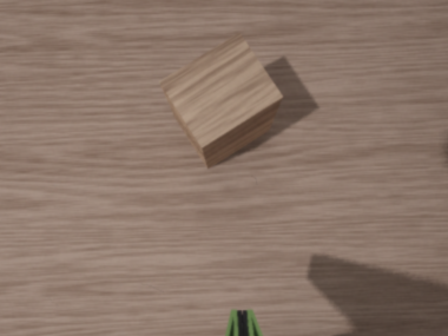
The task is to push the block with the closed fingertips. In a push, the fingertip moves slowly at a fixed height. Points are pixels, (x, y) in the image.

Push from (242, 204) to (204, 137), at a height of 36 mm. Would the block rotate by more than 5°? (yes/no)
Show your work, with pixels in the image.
In the image, it goes mostly up.
The center of mass is at (221, 109).
The push's line passes left of the center of mass.
Pushing up, left of the center of mass, turns it clockwise.
Answer: yes
